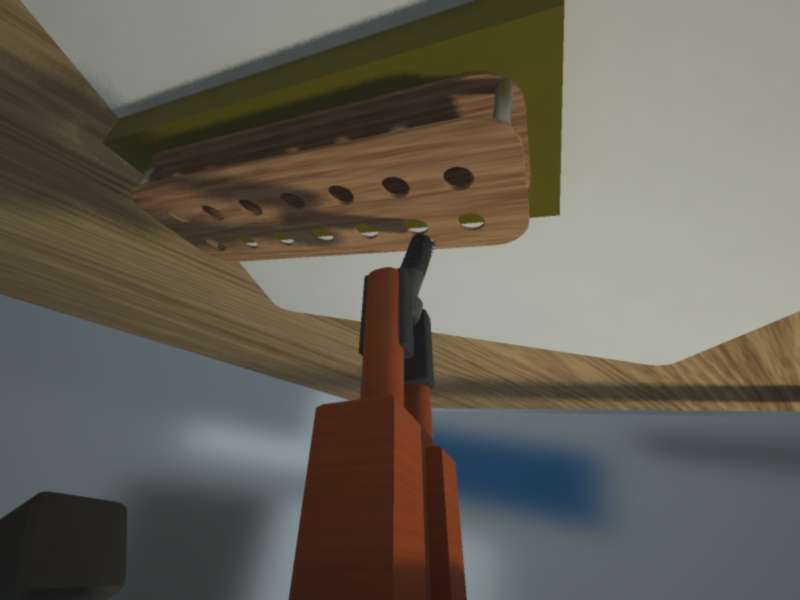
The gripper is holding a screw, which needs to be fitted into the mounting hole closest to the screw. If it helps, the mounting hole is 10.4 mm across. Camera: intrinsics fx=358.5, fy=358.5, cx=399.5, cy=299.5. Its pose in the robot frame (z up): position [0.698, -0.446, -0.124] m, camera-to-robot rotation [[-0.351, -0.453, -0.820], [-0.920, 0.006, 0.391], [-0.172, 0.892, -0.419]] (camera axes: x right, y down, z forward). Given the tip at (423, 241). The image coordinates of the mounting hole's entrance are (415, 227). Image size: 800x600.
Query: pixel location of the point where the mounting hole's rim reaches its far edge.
(414, 234)

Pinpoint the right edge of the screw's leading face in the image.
(435, 245)

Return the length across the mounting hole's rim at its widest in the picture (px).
26 px

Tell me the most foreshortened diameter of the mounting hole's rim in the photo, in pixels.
15 px

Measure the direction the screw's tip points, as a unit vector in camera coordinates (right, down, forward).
[0.30, -0.82, 0.48]

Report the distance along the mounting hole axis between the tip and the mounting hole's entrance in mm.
7 mm

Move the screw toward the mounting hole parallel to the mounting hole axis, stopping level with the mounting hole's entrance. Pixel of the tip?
(426, 226)

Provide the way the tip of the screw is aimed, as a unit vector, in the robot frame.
[-0.13, -0.09, -0.99]

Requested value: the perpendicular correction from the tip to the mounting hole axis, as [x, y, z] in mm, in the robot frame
[0.3, 4.5, 0.0]

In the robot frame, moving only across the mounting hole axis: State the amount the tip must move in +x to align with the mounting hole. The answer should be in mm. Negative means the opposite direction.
0

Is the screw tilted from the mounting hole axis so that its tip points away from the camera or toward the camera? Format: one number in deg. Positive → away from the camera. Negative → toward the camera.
5

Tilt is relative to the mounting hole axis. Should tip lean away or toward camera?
toward

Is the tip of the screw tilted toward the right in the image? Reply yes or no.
yes

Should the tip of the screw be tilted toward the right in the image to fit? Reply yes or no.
no

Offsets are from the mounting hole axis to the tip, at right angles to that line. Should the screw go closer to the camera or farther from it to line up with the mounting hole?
Farther
